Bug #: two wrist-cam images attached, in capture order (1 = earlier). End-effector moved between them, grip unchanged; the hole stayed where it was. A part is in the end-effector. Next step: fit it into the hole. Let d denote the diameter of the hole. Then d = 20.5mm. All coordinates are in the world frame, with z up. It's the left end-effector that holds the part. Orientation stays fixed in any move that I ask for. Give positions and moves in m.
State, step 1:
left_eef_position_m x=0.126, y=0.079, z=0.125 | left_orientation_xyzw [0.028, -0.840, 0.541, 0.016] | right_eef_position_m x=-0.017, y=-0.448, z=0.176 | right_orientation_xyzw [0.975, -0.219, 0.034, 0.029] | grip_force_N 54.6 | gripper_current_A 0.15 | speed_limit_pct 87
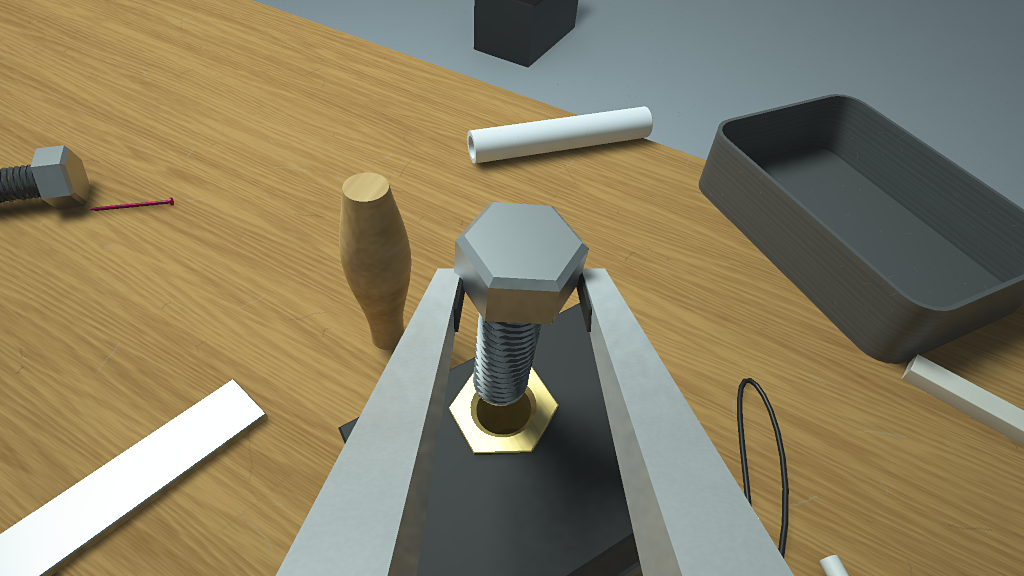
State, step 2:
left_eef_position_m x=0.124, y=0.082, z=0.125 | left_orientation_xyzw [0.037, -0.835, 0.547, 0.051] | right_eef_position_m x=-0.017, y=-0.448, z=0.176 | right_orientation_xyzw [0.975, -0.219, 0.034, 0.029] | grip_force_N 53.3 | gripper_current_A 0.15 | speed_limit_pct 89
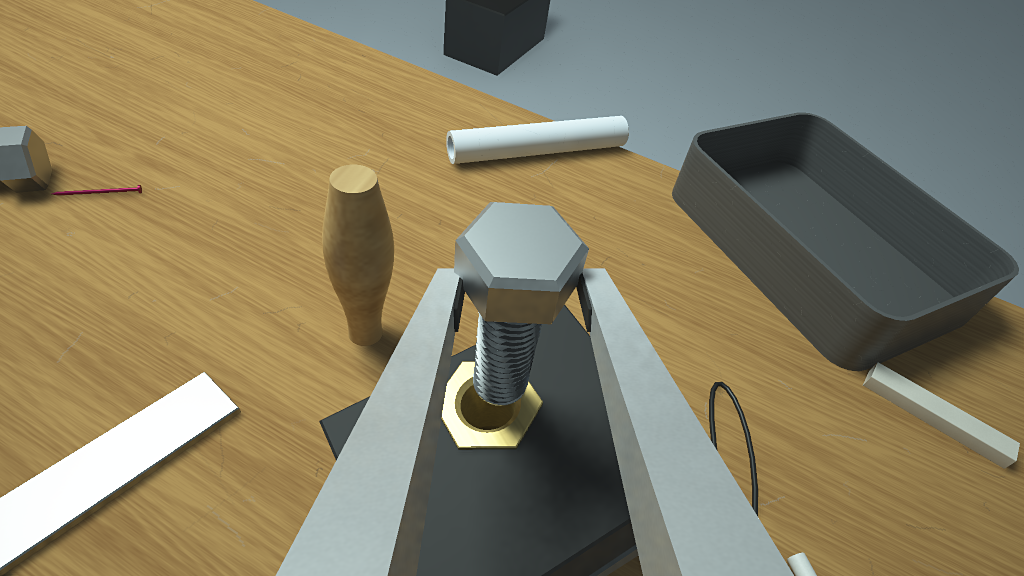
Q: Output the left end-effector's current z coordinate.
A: 0.125 m
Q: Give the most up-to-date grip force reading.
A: 53.3 N
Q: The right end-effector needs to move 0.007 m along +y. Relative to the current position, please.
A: x=0.000, y=0.007, z=0.000
